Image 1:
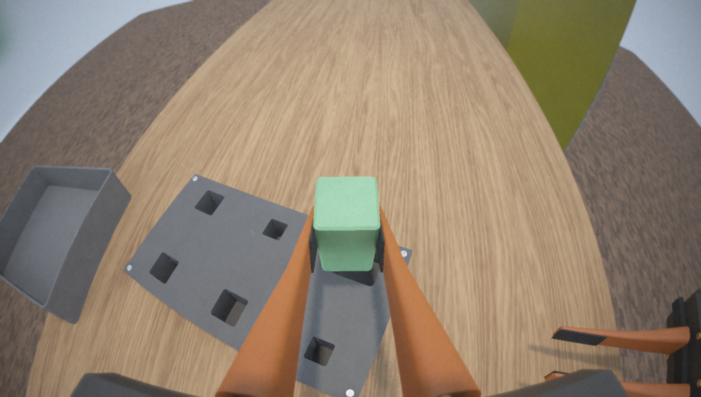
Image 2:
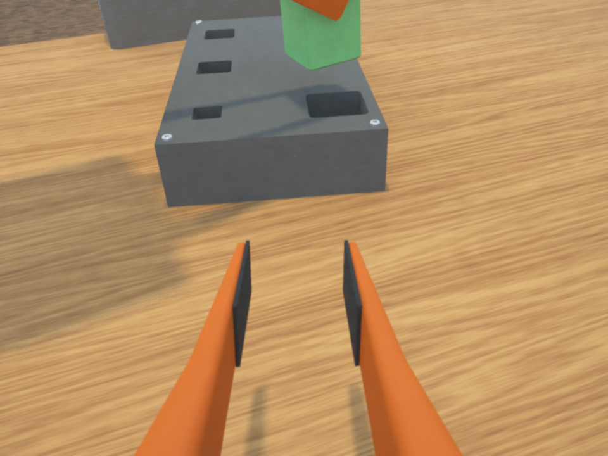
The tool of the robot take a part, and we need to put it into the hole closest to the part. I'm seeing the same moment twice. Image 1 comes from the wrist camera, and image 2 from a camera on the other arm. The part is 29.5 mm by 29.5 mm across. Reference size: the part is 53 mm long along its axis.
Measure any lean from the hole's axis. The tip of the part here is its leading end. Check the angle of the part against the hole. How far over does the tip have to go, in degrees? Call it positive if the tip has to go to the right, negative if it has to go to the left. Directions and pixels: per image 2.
-2°
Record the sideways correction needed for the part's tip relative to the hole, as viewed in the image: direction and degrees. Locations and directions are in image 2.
Left, 2°
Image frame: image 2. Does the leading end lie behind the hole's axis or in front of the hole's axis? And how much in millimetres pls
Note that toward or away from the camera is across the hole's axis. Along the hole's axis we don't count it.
Behind, 6 mm
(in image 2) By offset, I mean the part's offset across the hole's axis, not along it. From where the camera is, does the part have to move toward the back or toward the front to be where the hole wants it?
front
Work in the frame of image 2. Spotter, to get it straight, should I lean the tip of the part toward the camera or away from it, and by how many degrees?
Toward the camera, 2°
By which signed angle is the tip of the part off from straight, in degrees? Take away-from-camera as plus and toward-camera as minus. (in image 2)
+2°
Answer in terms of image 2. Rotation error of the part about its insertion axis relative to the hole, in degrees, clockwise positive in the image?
-23
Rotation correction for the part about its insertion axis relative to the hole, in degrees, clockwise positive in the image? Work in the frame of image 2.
+23
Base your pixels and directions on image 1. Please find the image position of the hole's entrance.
[359, 260]
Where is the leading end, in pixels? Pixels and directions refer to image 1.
[346, 249]
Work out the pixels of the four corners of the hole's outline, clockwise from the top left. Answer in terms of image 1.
[347, 236], [387, 249], [372, 287], [330, 272]
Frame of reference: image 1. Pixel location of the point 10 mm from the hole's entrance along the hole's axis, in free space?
[359, 254]
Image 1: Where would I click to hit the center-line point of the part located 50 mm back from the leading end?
[346, 204]
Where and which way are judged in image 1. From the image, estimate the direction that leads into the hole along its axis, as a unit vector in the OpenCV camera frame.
[0.01, 0.60, 0.80]
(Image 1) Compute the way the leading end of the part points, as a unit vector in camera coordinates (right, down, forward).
[-0.01, 0.56, 0.83]
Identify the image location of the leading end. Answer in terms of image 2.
[322, 56]
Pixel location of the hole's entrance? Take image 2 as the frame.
[336, 103]
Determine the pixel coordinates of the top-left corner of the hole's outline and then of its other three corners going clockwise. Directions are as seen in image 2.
[305, 94], [360, 90], [369, 114], [309, 118]
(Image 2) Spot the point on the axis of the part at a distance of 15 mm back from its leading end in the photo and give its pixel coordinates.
[320, 26]
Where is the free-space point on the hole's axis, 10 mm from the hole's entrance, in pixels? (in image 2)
[335, 85]
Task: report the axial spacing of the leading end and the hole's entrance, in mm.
23 mm
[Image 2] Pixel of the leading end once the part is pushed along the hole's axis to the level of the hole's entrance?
[323, 99]
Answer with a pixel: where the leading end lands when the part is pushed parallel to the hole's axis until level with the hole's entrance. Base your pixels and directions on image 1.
[347, 264]
